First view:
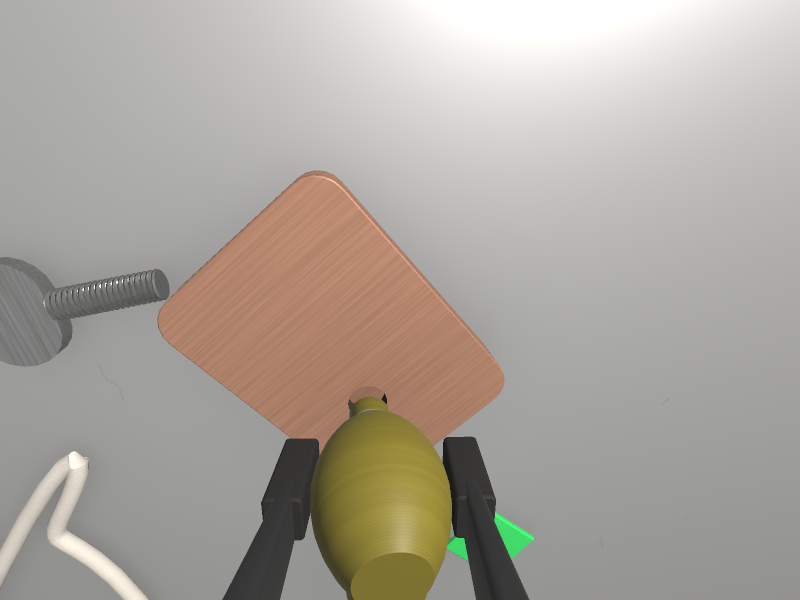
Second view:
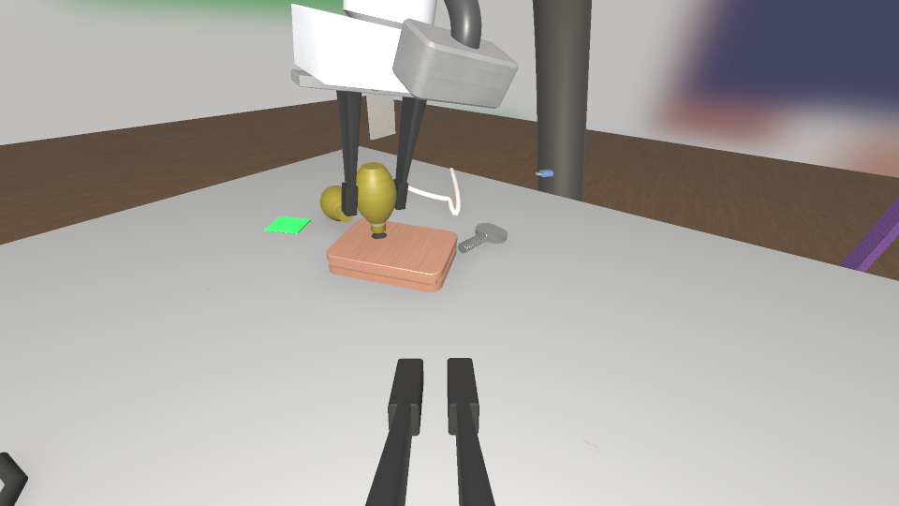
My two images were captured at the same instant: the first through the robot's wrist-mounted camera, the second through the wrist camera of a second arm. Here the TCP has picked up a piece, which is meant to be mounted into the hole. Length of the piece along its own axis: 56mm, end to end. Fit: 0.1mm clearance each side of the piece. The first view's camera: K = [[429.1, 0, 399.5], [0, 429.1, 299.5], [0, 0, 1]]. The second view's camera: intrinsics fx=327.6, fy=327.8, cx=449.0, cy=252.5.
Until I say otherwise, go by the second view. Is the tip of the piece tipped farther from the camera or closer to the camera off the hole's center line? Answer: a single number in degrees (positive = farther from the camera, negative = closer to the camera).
0
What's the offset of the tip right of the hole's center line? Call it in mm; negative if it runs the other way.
0
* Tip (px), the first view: (369,412)
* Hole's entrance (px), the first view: (367,402)
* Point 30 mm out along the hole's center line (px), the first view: (376,468)
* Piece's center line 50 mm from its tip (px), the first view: (389,555)
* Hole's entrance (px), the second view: (379,235)
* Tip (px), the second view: (378,230)
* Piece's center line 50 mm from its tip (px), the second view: (373,173)
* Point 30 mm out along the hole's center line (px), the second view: (376,203)
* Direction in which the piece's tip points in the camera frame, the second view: [-0.03, 0.84, 0.55]
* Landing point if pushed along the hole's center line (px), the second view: (379,235)
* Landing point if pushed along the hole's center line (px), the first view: (367,402)
